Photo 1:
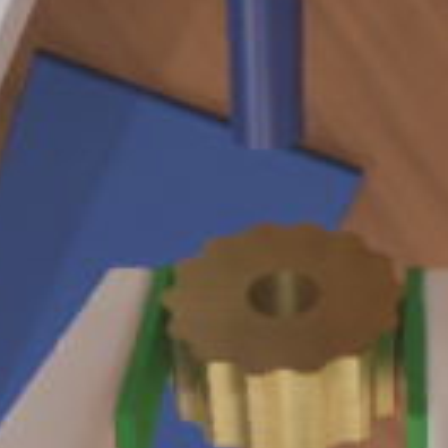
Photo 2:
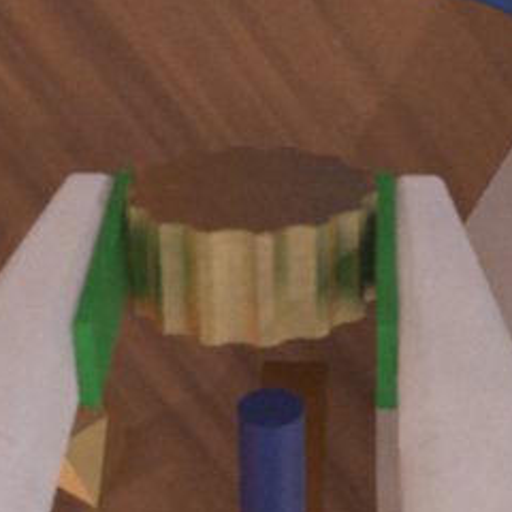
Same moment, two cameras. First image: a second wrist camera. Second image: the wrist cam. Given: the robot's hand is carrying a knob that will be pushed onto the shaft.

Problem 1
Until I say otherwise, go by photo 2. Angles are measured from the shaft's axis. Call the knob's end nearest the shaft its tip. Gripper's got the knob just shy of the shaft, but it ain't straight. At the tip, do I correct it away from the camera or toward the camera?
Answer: Away

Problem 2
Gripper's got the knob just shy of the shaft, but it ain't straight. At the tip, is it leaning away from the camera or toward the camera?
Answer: Toward

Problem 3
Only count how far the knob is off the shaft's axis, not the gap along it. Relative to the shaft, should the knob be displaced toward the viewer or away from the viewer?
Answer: Away from the viewer

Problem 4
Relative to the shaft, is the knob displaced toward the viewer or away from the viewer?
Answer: Toward the viewer

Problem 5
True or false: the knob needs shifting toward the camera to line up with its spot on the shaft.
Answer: False

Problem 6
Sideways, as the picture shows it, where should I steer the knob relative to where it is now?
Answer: Further right

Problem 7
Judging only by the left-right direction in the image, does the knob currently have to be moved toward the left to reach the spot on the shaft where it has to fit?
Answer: No

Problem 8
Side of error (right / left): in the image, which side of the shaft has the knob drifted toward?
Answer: Left
